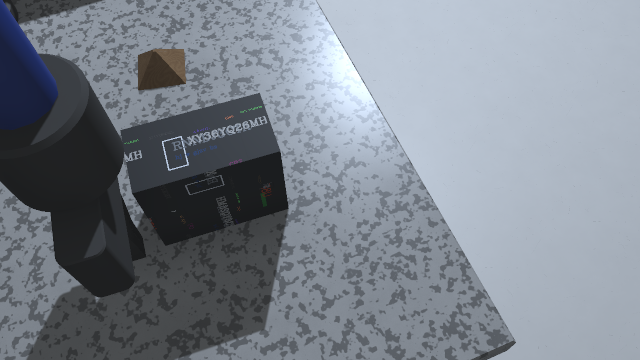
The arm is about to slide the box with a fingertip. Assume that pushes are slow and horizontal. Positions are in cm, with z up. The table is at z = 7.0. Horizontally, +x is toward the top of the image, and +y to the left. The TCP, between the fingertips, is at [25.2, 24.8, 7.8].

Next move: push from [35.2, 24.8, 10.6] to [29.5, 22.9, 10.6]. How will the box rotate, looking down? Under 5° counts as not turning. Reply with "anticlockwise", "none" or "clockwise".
anticlockwise
